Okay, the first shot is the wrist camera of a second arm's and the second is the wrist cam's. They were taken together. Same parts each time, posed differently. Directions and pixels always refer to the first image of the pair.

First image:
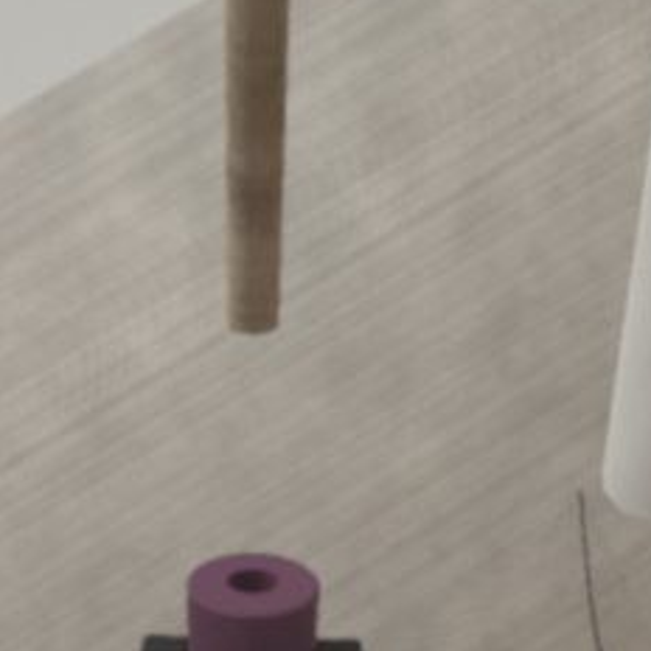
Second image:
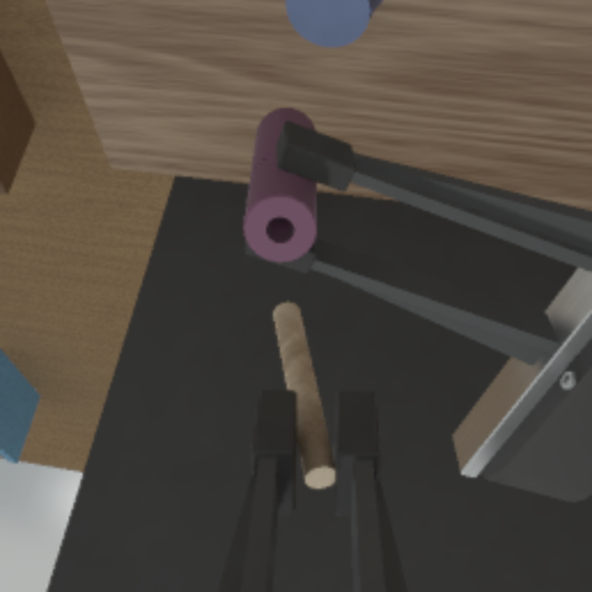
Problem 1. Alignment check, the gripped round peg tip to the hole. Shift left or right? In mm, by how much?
Right, 1 mm

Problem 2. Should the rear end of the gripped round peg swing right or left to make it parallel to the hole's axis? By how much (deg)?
0°

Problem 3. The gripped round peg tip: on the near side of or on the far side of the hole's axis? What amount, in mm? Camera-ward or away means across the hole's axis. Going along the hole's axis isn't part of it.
Near side, 3 mm

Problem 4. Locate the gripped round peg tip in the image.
(253,323)

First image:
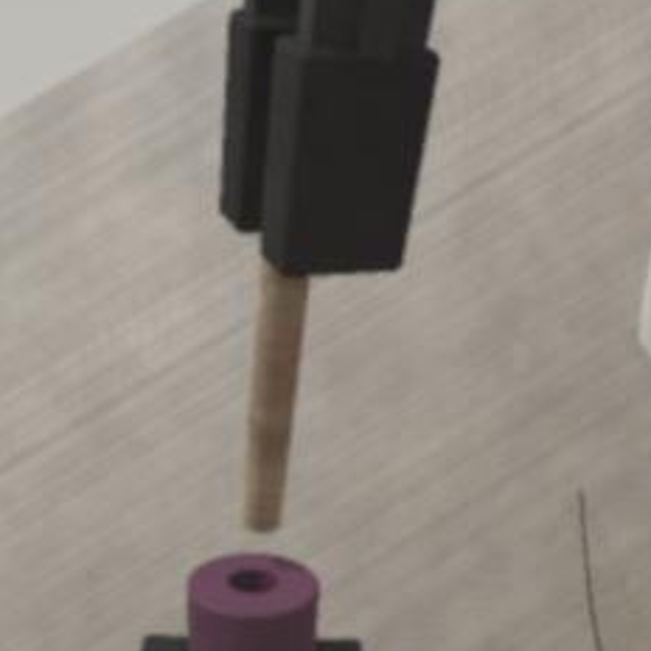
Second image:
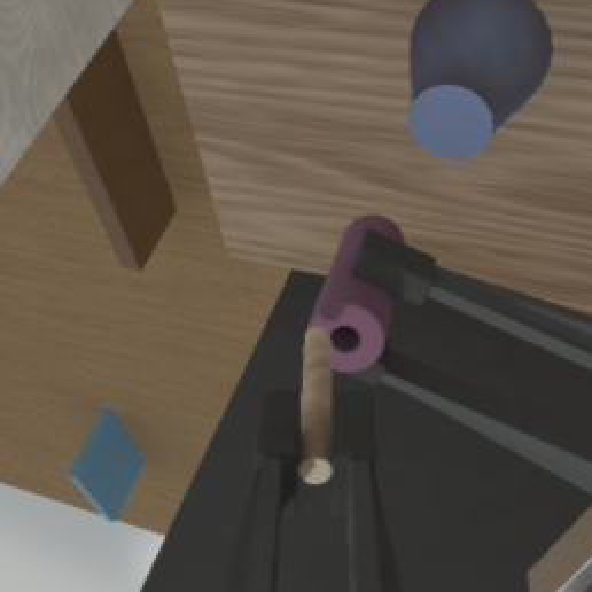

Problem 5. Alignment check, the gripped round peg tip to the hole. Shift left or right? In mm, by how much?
Left, 1 mm

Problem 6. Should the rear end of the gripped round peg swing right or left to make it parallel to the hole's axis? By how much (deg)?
Left, 4°

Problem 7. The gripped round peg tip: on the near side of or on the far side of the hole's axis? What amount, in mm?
Far side, 6 mm

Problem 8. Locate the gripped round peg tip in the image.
(260,521)

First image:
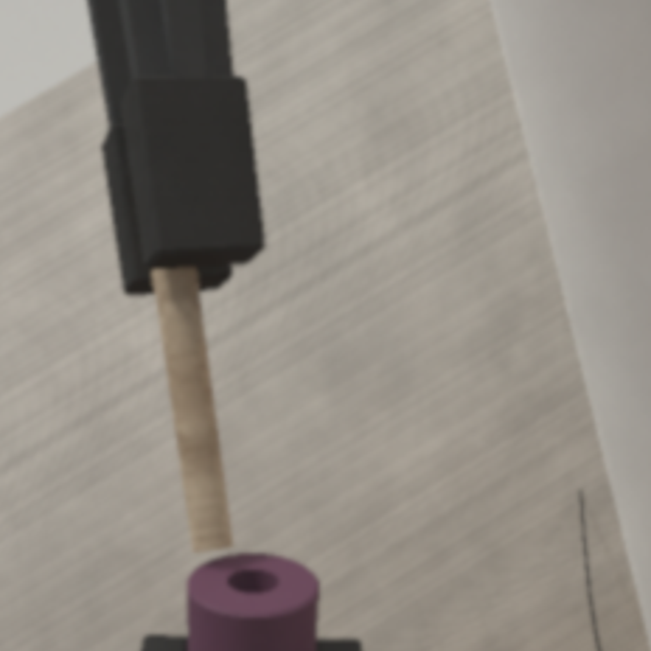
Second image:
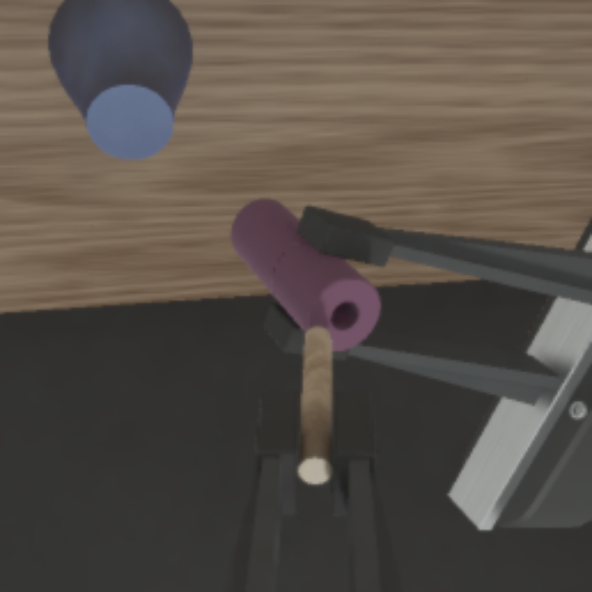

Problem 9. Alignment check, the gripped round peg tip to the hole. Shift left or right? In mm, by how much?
Right, 5 mm

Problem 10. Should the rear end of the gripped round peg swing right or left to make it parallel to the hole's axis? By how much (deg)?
Right, 8°

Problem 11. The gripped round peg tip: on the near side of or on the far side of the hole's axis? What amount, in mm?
Far side, 5 mm

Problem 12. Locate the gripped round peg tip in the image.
(213,549)

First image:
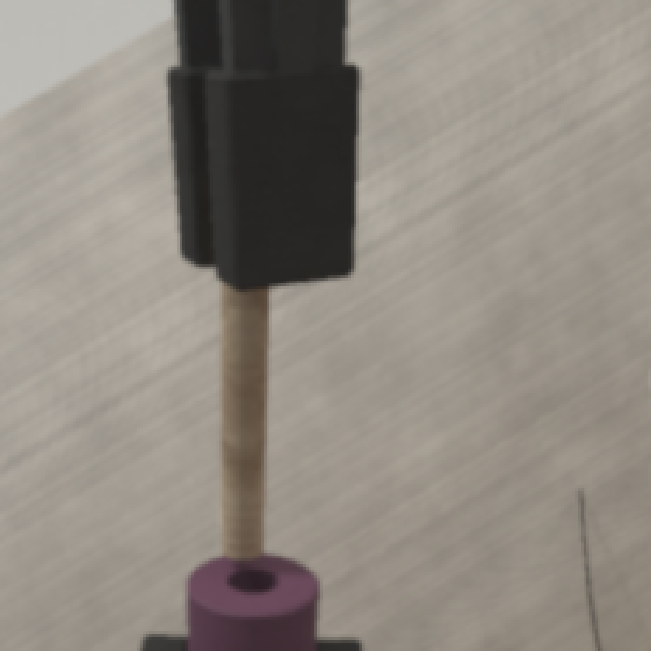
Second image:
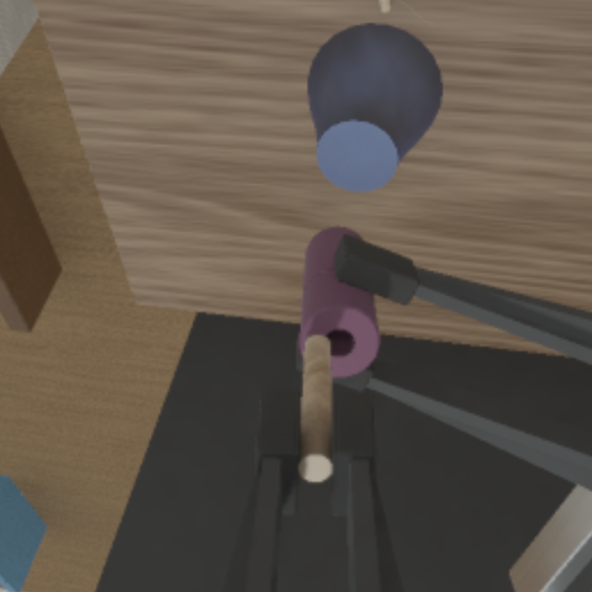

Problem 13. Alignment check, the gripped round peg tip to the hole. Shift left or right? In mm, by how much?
Right, 1 mm

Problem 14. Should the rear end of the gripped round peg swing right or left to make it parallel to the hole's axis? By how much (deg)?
0°

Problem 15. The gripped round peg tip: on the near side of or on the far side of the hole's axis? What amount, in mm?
Far side, 4 mm

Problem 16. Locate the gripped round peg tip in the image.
(242,550)

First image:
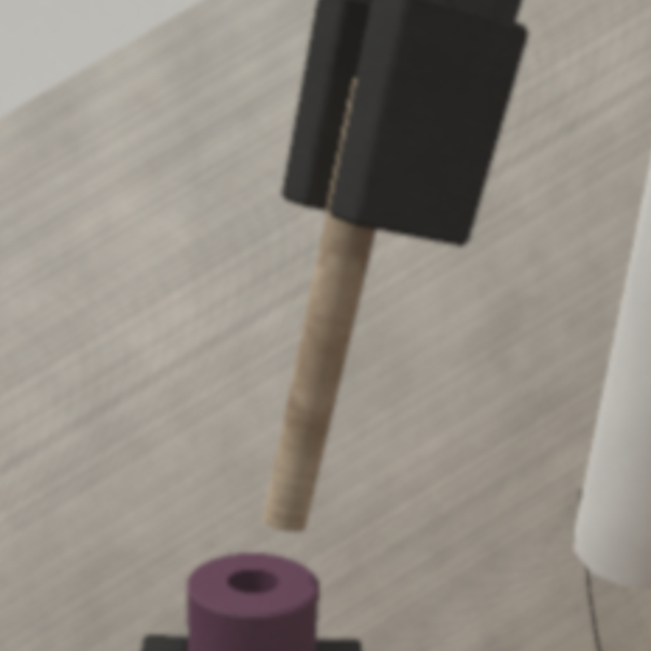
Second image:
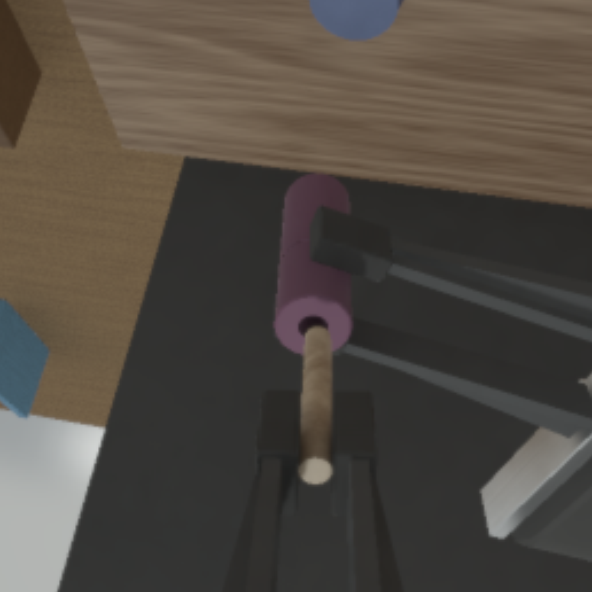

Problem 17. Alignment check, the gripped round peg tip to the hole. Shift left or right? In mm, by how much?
Left, 4 mm

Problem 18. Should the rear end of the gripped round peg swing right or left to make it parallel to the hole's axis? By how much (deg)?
Left, 10°

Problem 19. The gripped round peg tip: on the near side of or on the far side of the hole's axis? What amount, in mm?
0 mm

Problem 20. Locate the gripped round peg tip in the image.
(284,523)

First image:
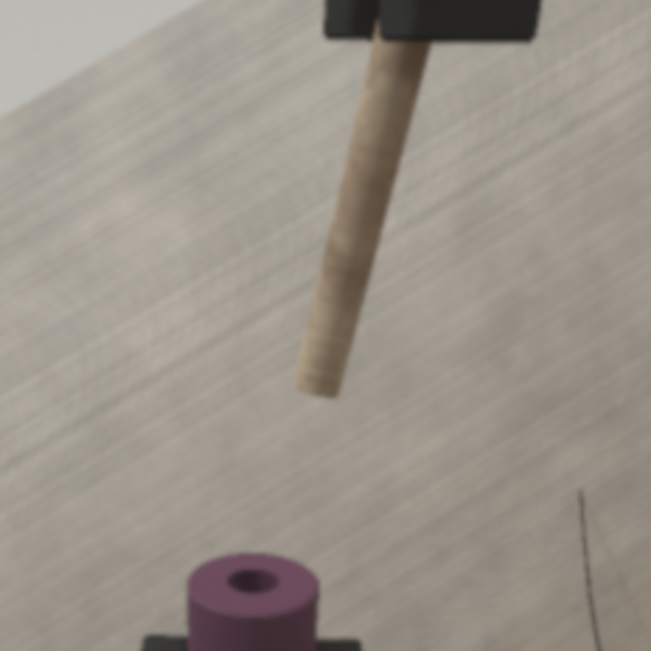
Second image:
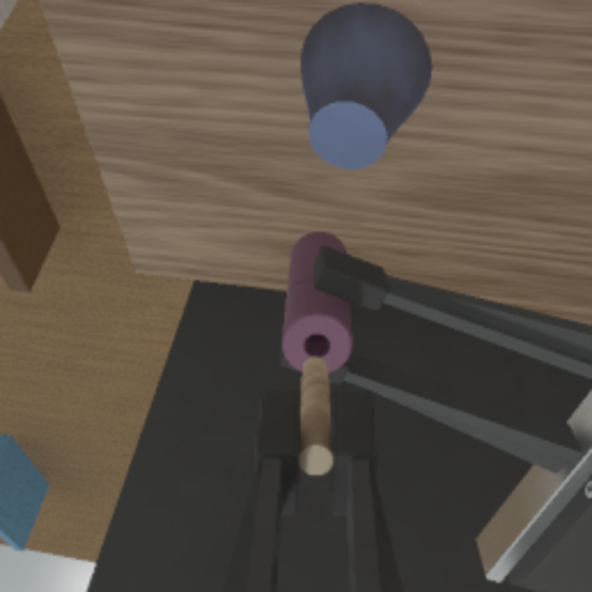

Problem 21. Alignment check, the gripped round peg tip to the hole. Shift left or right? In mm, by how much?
Left, 7 mm

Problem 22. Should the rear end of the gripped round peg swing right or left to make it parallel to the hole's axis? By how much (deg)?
Left, 11°

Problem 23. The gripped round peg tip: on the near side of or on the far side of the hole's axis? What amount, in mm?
Far side, 3 mm

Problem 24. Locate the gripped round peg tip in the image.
(315,390)
